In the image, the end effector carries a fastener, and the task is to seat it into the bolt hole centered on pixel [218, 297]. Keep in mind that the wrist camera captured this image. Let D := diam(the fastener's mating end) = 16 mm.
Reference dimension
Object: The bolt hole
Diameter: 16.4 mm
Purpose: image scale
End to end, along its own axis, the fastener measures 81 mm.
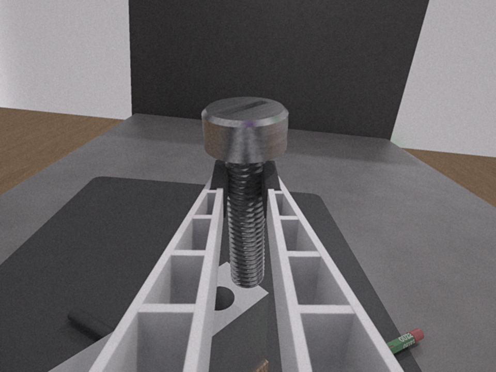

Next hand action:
Tilt the fastener's tail end 2.2° away from the viewer, pivoting on its leading end. Move the fastener 14.3 mm to the left and 7.1 mm away from the viewer. Then guide it straight in.

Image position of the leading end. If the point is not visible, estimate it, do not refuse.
[247, 276]

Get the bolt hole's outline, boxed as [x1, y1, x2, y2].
[203, 286, 234, 310]

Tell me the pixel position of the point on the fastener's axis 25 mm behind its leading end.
[246, 234]

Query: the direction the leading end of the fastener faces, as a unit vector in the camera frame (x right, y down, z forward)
[0.01, 0.86, 0.51]

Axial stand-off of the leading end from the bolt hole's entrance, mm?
21.0 mm

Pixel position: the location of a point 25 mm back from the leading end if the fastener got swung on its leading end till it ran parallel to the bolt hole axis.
[247, 233]

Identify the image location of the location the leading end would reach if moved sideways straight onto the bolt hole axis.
[217, 267]

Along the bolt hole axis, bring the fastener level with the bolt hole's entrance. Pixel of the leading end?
[247, 307]

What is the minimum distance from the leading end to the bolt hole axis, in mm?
16.0
